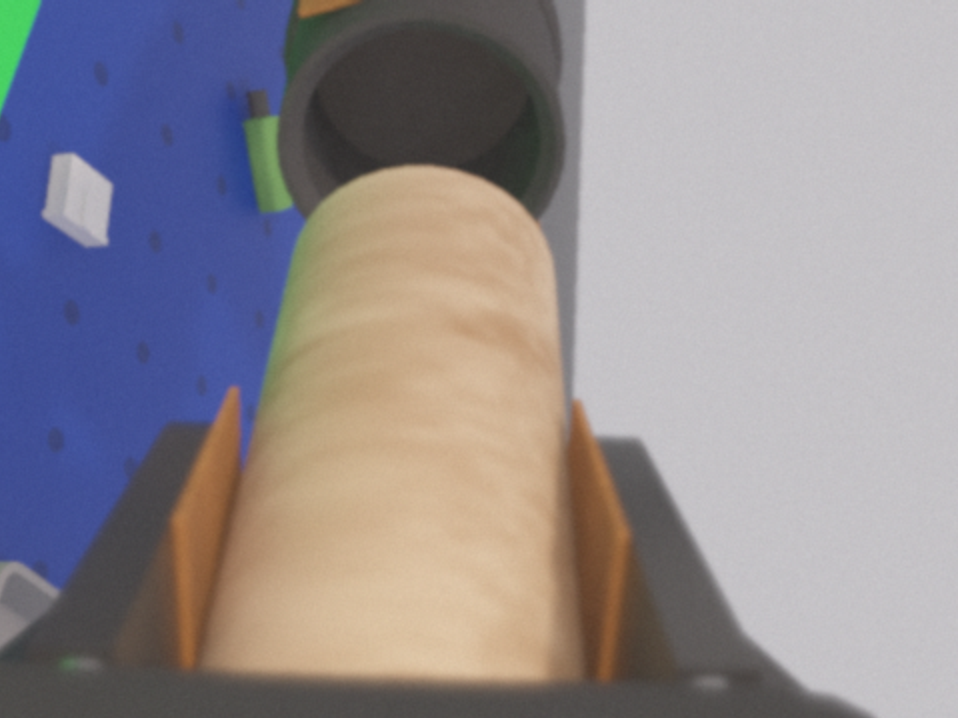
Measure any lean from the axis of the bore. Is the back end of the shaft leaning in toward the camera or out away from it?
toward
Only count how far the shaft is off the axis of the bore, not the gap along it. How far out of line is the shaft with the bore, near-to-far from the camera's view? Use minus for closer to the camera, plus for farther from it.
+2.7 mm
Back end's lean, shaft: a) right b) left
b
